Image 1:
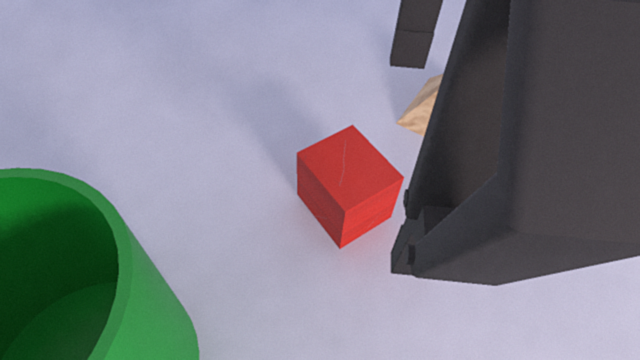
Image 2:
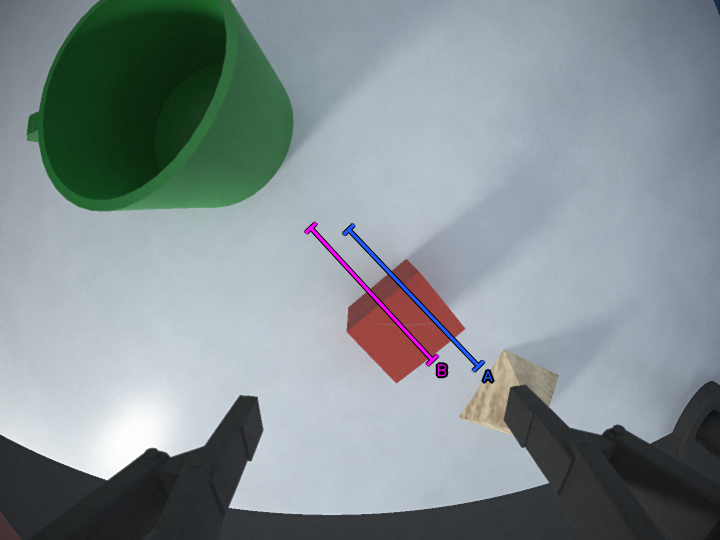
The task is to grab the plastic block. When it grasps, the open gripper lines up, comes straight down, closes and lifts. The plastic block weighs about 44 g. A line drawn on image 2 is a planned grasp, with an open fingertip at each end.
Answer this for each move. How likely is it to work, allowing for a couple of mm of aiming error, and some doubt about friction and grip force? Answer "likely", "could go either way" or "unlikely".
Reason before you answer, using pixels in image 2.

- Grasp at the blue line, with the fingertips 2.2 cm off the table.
Open fingertips: [348, 229] and [478, 366]
Way in: clear.
The fingers overlap it by 1.4 cm from their tips.
Width at the pads: 3.4 cm
Once gripped, the pads press on it head-on.
Weight: about 44 g
Center of mass: [402, 317], 1.1 cm horizontally from the middle of where it's gripped
The pads can hold that.
Answer: likely
